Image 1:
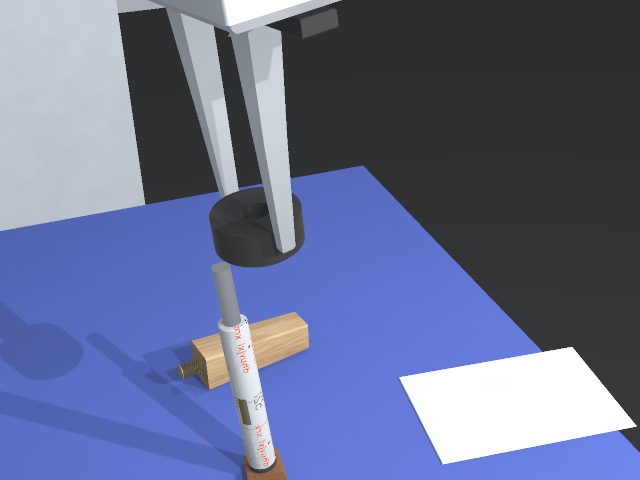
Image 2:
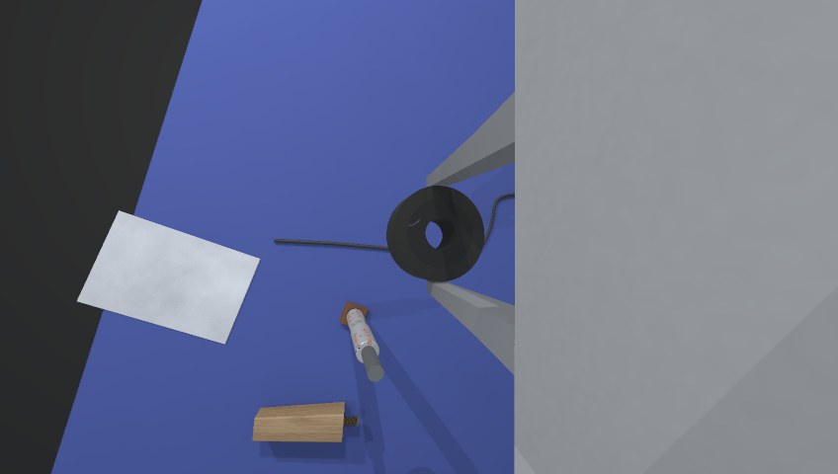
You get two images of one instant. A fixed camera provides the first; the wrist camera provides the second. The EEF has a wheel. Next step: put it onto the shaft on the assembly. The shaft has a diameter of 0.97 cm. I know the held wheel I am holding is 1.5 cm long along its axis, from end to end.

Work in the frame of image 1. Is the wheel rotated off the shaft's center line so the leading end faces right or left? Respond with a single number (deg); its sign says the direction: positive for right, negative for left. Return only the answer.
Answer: -1
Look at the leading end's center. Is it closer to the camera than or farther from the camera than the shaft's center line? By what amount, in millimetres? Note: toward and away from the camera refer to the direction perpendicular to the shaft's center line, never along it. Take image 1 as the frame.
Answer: closer, 79.6 mm
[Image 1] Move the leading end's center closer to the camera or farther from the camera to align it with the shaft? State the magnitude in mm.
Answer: farther, 79.6 mm
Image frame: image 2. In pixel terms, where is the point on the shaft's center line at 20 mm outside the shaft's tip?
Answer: (381, 389)
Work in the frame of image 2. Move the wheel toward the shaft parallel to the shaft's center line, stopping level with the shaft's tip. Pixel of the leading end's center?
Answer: (399, 235)
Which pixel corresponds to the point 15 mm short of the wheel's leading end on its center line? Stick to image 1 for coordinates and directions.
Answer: (255, 211)
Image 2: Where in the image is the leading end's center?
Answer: (428, 235)
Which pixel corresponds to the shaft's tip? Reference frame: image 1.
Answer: (220, 267)
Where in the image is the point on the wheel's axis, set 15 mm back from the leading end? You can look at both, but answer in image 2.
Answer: (440, 233)
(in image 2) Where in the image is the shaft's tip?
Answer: (375, 373)
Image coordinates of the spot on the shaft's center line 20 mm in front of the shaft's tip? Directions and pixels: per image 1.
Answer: (213, 233)
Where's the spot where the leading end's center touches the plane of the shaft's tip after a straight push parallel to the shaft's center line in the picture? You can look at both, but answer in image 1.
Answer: (280, 350)
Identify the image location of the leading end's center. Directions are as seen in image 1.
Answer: (260, 242)
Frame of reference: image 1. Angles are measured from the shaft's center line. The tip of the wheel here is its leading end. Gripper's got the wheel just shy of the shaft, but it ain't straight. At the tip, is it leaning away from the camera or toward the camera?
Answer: Away
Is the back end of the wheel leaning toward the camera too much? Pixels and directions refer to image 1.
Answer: Yes
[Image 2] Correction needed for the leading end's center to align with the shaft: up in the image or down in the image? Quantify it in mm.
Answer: down, 80.8 mm
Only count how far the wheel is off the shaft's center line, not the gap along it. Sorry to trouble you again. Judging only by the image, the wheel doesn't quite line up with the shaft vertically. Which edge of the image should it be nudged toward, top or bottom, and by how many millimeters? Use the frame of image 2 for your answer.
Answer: Bottom, 80.8 mm
